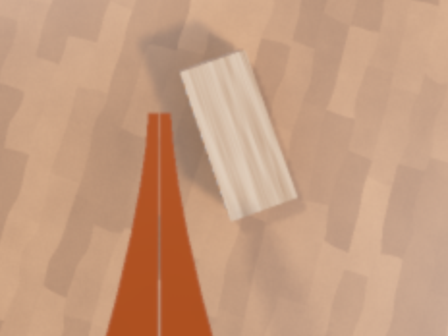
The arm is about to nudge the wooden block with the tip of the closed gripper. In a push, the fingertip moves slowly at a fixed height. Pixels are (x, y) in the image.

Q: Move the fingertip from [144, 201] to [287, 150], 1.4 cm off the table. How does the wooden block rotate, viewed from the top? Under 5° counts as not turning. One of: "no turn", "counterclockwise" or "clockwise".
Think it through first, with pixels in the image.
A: In the image, it goes mostly right.
The center of mass is at [234, 130].
The push's line passes below the center of mass.
Pushing right, below the center of mass, turns it counterclockwise.
Answer: counterclockwise
